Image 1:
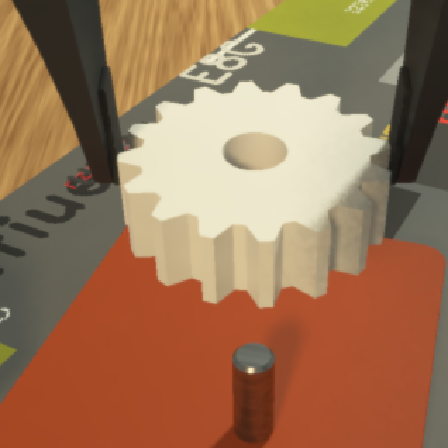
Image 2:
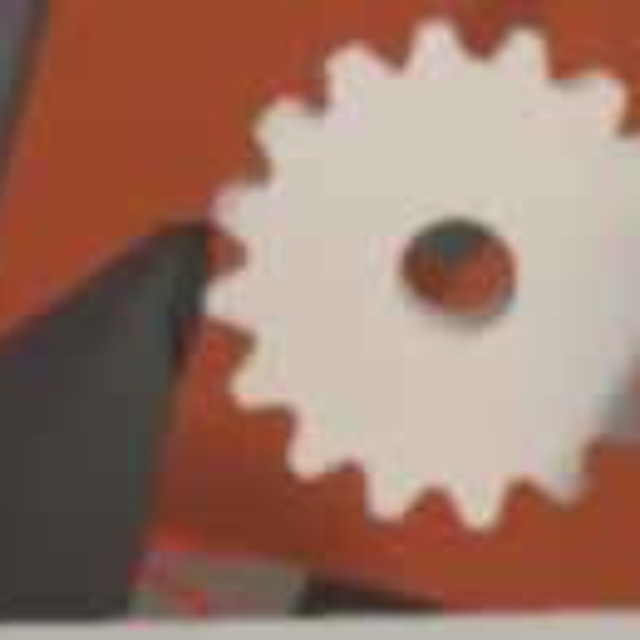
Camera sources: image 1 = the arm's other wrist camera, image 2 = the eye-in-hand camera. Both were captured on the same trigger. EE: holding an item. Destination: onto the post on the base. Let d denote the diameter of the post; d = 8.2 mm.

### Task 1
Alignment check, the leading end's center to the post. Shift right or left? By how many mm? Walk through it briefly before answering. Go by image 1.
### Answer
Leading end at (255, 213), post at (253, 355)
Gap along the axis ≈ 32.9 mm
Pushed straight on, it lands at (255, 356)
Its miss has a component of 1.6 px right
Scale that way ≈ 5.25 px/mm
Offset = 1.6 / 5.25 = 0.3 mm
=> left, 0.3 mm
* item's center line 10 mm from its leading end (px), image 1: (254, 166)
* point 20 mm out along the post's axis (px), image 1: (253, 271)
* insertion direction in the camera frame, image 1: [0.00, 0.86, 0.51]
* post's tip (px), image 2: (453, 231)
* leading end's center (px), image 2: (457, 254)
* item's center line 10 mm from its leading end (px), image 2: (457, 272)
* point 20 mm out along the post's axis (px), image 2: (453, 241)
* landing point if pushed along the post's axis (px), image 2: (456, 236)
